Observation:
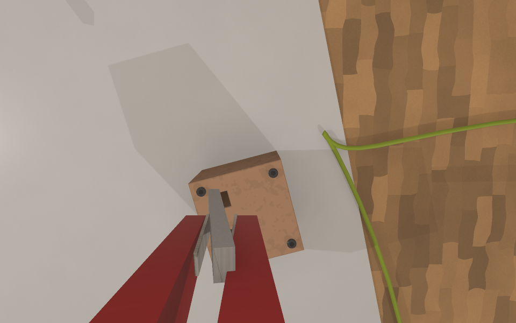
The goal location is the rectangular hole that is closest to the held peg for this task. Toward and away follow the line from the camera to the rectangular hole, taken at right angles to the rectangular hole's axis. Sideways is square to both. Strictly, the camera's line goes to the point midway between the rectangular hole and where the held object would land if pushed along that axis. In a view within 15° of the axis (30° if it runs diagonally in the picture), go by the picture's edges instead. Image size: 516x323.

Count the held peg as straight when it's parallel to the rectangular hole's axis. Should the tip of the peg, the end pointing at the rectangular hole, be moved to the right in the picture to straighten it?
Yes

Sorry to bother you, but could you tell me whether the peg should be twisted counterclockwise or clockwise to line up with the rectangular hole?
Counterclockwise

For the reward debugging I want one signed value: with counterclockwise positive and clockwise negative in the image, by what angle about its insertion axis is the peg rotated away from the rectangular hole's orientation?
-15°

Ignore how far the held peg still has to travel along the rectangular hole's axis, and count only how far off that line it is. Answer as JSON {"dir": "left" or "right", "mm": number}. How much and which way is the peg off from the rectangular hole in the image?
{"dir": "left", "mm": 4.9}

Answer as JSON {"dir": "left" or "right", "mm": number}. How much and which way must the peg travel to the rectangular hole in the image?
{"dir": "right", "mm": 4.9}

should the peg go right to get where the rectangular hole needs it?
yes

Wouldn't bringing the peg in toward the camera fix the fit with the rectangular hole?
No

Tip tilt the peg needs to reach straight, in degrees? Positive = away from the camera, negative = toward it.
-7°

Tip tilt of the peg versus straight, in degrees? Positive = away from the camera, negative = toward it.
+7°
